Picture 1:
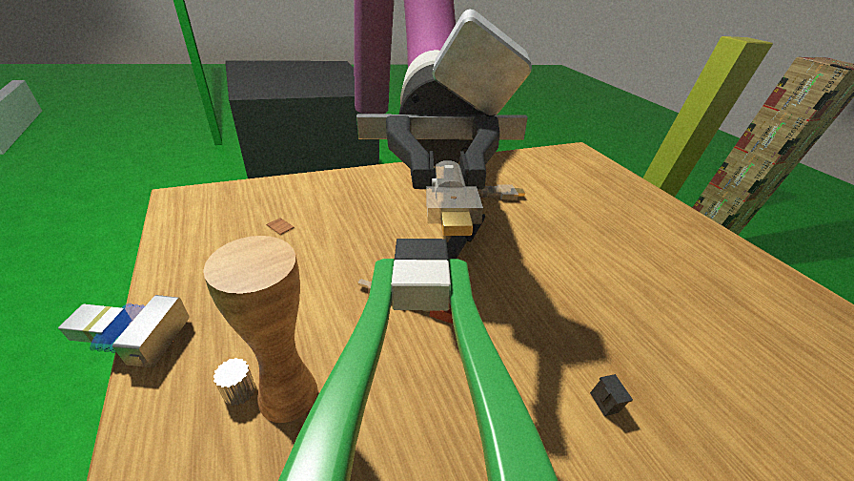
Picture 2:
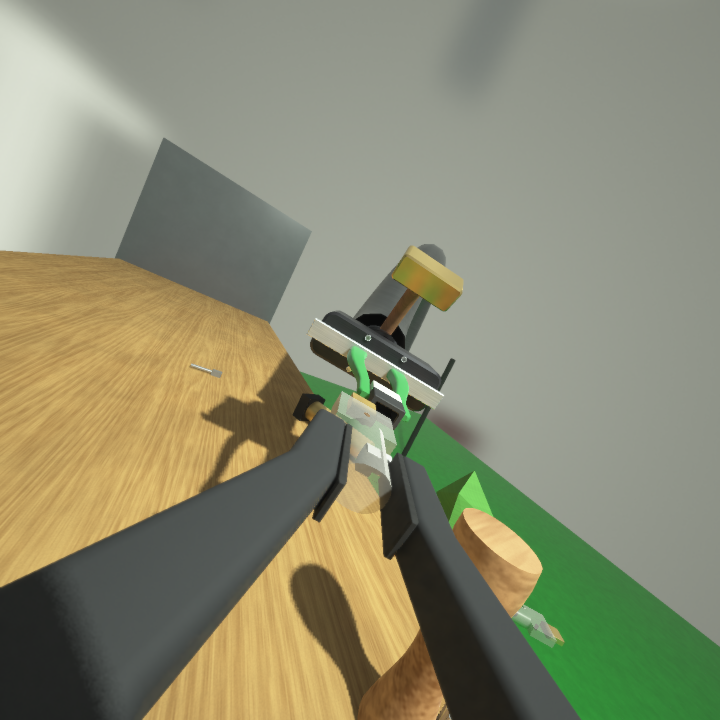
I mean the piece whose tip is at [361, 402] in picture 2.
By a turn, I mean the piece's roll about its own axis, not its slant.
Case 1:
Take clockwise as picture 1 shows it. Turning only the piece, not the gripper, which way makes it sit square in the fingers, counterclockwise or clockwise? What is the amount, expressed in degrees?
0°
